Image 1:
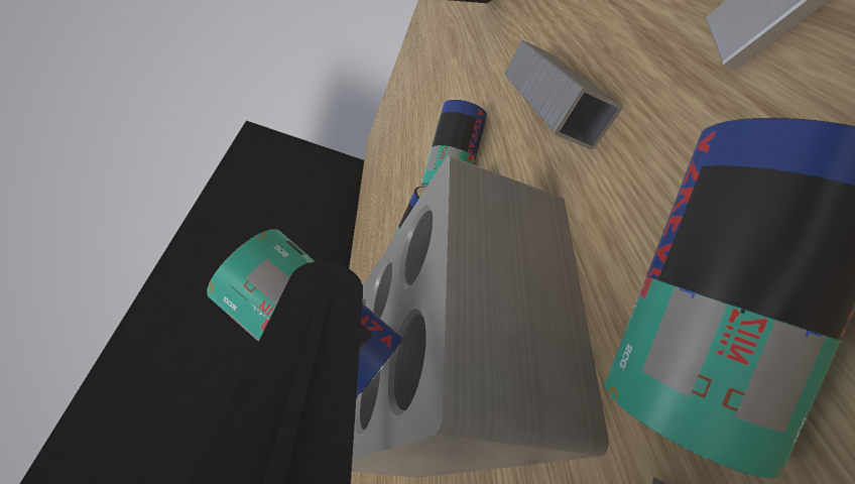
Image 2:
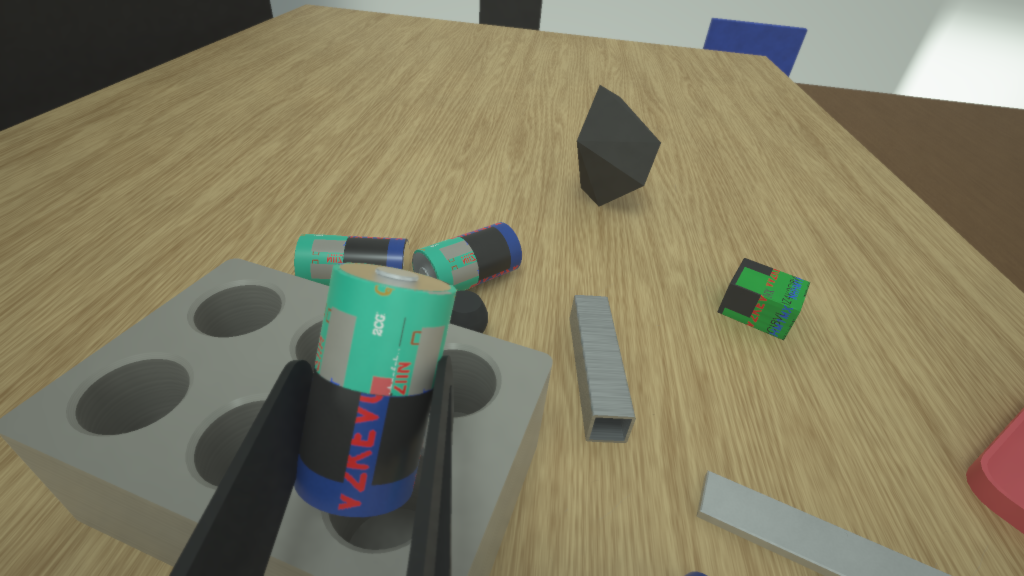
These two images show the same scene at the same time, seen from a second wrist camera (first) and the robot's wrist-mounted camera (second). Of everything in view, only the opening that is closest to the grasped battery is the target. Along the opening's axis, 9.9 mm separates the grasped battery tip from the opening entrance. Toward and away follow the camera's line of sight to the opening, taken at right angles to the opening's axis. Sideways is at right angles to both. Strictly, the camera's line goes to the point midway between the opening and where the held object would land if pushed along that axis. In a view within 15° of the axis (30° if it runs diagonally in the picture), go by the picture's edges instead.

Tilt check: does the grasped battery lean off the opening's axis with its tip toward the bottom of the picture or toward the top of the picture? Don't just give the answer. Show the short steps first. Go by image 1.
Tip at (372, 374)
50 mm back along its center line: (268, 282)
If it were straight, that would be at (222, 348)
The difference has a component of 75.3 px toward the top of the picture
At about 3.06 px/mm, that's 75.3 / 3.06 = 24.6 mm
Its tail end leans asin(24.6 / 50) = 29° that way, so its tip points toward the bottom of the picture
So: Down
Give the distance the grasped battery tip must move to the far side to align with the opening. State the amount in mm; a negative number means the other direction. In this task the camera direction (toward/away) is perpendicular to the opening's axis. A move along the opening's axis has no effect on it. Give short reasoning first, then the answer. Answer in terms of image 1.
Image 1: tip at (372, 374), opening at (405, 359)
Image 2: tip at (355, 482), opening at (384, 490)
Let g be the gap along the axis, d the offset away from image 1's camera, and s the offset downward in image 1
s ≈ 7.0 mm
In image 1 it looks 10.4 mm out along the axis: 0.95 g + 0.31 d - 0.01 s = 10.4
In image 2 it looks -7.7 mm across the axis (right is positive): -0.58 d - 0.82 s = -7.7
Solving: g = 9.9 mm, d = 3.4 mm
So: -3.4
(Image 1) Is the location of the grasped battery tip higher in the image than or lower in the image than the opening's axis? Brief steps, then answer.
Tip at (372, 374), opening at (405, 359)
Gap along the axis ≈ 9.9 mm
Pushed straight in, it lands at (398, 379)
Its miss has a component of 20.3 px toward the bottom of the picture
Scale that way ≈ 2.92 px/mm
Offset = 20.3 / 2.92 = 7.0 mm
So: Lower
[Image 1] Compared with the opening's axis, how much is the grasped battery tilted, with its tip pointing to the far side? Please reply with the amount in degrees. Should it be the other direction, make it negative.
-11
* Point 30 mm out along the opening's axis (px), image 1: (322, 344)
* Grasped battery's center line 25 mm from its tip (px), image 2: (371, 401)
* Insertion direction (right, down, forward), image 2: [-0.08, 0.78, 0.62]
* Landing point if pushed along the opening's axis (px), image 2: (358, 500)
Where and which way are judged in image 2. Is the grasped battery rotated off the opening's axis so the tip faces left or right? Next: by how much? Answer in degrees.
Left, 19°
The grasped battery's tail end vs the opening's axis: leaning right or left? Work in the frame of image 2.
Right
